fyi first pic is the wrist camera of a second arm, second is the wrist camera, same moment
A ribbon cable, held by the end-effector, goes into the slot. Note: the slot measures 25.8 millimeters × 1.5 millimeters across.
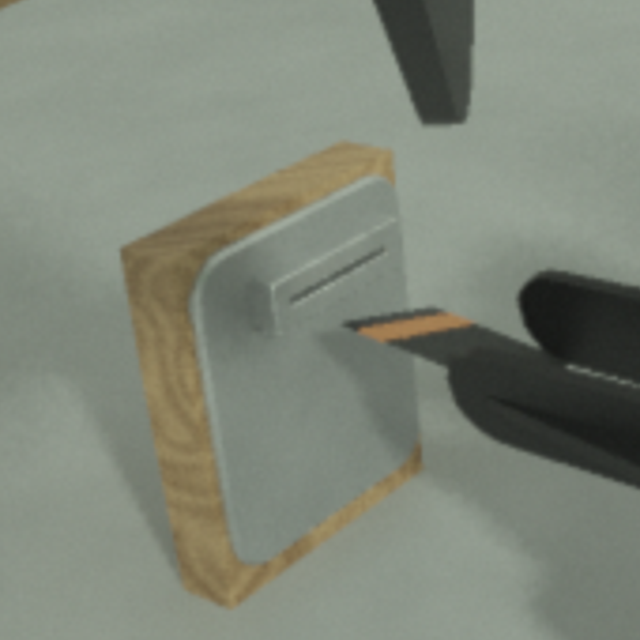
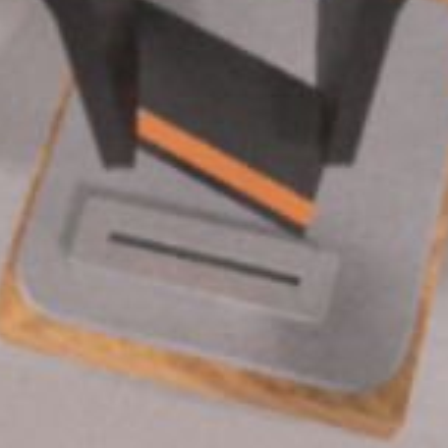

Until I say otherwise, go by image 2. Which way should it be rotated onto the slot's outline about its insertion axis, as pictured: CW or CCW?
CCW

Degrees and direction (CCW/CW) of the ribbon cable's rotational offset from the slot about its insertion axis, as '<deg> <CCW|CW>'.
16 CW

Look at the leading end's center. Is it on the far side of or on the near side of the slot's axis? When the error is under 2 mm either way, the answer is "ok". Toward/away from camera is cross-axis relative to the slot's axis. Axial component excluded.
far side

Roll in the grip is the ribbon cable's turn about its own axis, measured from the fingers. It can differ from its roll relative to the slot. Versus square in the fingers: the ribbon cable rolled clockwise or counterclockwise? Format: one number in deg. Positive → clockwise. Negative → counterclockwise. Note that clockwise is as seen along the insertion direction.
31

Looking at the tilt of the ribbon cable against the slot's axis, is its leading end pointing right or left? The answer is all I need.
left

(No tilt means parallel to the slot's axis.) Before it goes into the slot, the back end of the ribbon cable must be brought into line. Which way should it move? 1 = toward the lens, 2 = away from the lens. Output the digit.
1

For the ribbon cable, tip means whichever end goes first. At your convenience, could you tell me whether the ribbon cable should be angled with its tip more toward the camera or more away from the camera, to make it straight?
Away
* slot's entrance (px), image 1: (340, 275)
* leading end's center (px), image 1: (388, 315)
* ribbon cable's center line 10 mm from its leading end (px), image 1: (431, 332)
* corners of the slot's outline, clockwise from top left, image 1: (291, 298), (385, 246), (386, 253), (292, 306)
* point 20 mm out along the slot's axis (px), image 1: (427, 296)
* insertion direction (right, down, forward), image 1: [-0.86, -0.25, 0.45]
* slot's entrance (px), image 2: (203, 256)
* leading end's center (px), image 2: (214, 188)
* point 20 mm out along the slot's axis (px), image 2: (198, 201)
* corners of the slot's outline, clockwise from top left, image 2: (109, 229), (301, 275), (298, 286), (106, 239)
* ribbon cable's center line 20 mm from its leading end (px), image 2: (224, 106)
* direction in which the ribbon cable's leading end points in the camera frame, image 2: [-0.08, 0.26, 0.96]
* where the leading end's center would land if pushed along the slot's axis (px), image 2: (216, 219)
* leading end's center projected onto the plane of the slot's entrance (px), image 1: (342, 303)

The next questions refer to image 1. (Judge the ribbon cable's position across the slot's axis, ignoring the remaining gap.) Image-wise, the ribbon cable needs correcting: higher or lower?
Higher

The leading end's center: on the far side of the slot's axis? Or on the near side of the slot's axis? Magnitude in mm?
2.6 mm to the far side

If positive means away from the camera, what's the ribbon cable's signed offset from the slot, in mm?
+2.6 mm
